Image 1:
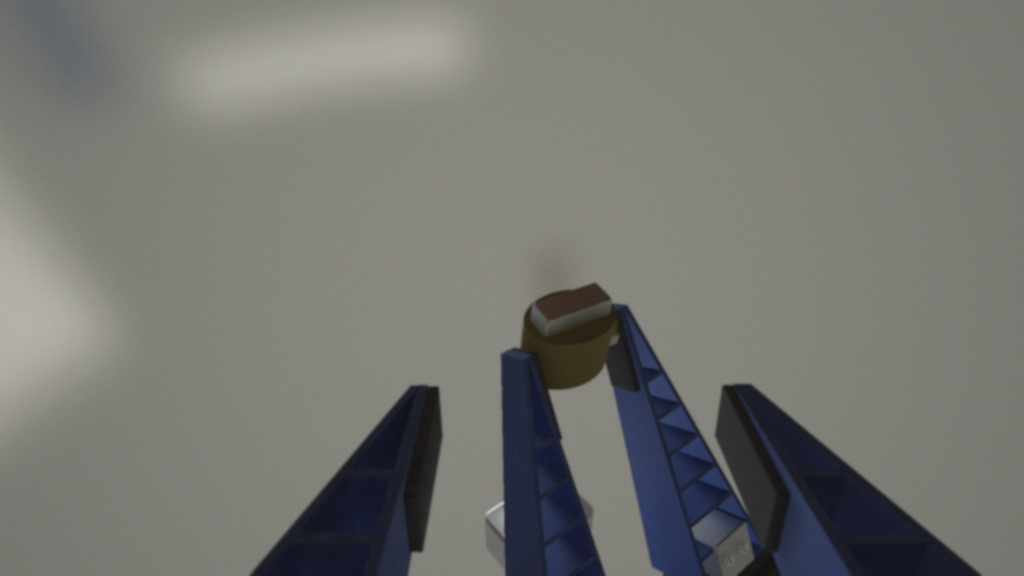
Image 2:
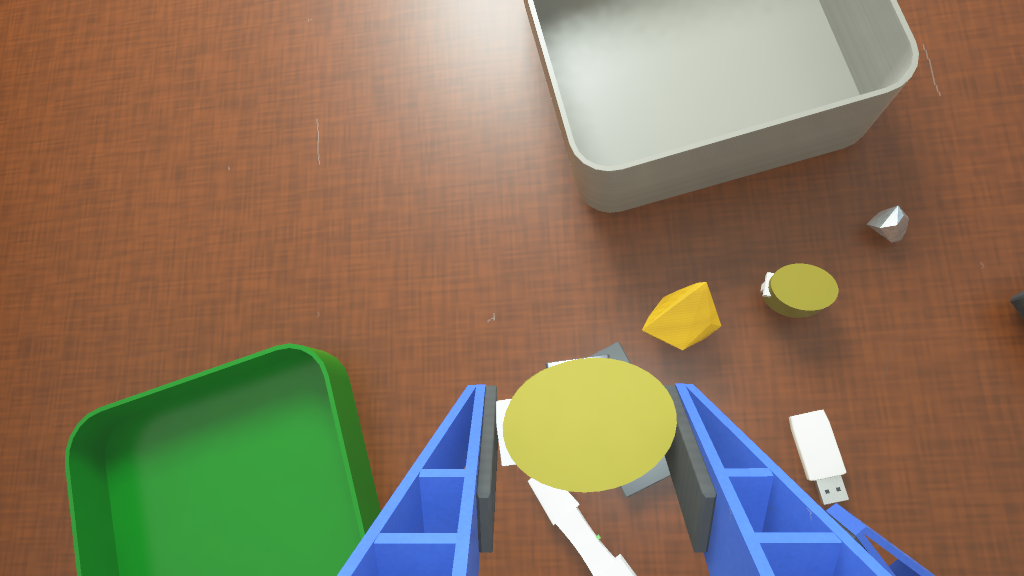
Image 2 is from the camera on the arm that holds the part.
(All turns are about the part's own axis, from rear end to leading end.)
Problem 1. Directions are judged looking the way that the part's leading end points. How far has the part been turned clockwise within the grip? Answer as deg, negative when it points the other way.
-7.7
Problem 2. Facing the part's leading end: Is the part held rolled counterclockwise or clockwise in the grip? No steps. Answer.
Clockwise
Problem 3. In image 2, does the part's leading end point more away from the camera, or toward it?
Away
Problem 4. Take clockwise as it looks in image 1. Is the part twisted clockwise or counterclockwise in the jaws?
Clockwise
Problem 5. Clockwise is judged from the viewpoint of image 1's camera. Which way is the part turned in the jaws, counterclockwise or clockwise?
Clockwise
